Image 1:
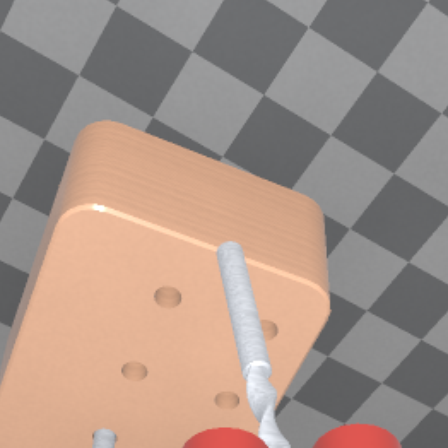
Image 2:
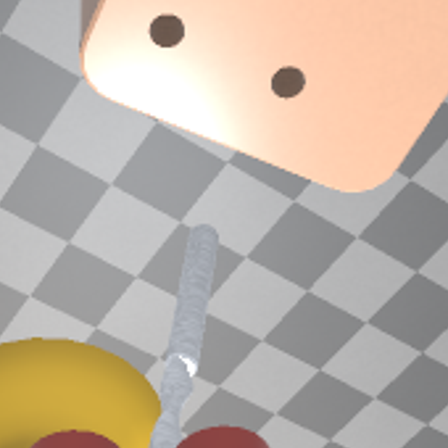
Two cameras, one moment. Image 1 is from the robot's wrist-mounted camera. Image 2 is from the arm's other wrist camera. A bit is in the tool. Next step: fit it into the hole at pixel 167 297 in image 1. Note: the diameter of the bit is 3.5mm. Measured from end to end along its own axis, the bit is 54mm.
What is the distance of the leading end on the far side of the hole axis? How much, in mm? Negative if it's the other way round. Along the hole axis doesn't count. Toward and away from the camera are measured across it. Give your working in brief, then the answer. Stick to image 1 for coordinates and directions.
Image 1: leading end at [229, 251], hole at [167, 297]
Image 2: leading end at [204, 235], hole at [288, 82]
Let g be the gap along the axis, d the offset away from image 1's camera, and s the offset to the right in image 1
s ≈ 7.9 mm
In image 1 it looks -6.8 mm out along the axis: 0.6 g + 0.8 d - 0.03 s = -6.8
In image 2 it looks 14.6 mm out along the axis: 0.51 g - 0.81 d - 0.3 s = 14.6
Solving: g = 9.2 mm, d = -15.1 mm
Final answer: -15.1
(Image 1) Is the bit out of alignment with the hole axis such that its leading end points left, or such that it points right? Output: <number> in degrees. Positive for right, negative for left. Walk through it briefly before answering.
Leading end at [229, 251]
30 mm back along its center line: [265, 409]
If it were straight, that would be at [224, 406]
The difference has a component of 41.6 px right
At about 8.95 px/mm, that's 41.6 / 8.95 = 4.6 mm
Its rear end leans asin(4.6 / 30) = 9° that way, so its leading end points left
Final answer: -9
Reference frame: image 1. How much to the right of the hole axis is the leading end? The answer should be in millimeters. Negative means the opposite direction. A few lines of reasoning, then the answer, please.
Leading end at [229, 251], hole at [167, 297]
Gap along the axis ≈ 9.3 mm
Pushed straight in, it lands at [230, 211]
Its miss has a component of 56.9 px right
Scale that way ≈ 7.2 px/mm
Offset = 56.9 / 7.2 = 7.9 mm
Final answer: 7.9
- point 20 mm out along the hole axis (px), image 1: [159, 388]
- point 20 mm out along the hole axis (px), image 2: [306, 183]
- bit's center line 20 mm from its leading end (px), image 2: [185, 343]
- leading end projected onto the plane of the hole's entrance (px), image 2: [200, 189]
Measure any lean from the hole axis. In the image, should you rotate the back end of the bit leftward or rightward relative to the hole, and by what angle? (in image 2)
Rightward, 8°
